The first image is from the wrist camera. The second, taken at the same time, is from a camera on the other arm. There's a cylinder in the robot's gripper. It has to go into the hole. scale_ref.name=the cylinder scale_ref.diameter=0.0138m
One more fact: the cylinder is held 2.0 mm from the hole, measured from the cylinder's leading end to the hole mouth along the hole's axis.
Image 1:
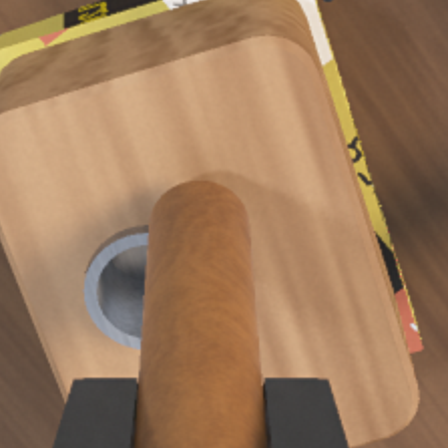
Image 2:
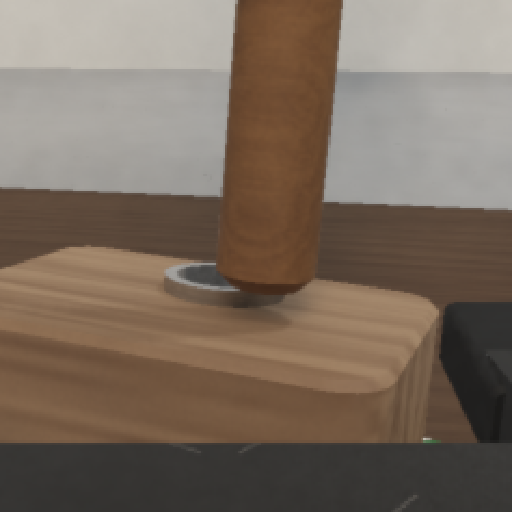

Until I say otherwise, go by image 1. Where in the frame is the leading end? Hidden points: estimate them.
(199, 220)

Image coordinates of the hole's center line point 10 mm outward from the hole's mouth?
(146, 328)

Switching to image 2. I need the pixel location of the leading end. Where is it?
(264, 285)

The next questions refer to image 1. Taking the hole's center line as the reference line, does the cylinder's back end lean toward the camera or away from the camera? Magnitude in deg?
Toward, 0.8°

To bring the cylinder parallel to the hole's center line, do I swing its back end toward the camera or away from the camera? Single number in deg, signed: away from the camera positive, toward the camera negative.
+0.8

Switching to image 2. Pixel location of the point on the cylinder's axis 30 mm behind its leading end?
(284, 64)

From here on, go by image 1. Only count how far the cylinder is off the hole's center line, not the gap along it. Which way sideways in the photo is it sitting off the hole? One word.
right

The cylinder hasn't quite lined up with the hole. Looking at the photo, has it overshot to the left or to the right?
It has overshot to the right.

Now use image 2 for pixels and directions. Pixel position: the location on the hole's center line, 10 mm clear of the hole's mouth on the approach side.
(230, 210)

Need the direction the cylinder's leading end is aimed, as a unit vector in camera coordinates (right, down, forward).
[-0.07, 0.97, 0.23]

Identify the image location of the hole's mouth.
(225, 275)

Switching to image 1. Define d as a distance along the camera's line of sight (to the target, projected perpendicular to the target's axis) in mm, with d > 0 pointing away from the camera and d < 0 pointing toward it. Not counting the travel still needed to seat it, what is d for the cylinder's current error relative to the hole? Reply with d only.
-12.5

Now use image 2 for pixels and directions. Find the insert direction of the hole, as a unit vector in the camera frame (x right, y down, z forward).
[-0.06, 0.97, 0.22]

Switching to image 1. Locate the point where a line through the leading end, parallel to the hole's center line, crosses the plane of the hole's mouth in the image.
(199, 213)

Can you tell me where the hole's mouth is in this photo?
(149, 292)

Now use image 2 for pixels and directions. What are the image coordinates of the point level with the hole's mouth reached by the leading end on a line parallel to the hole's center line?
(263, 299)

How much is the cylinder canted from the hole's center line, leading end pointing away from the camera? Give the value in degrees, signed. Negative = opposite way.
+0.7

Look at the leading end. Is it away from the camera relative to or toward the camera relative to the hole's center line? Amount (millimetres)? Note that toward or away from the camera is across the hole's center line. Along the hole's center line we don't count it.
Toward, 13.0 mm
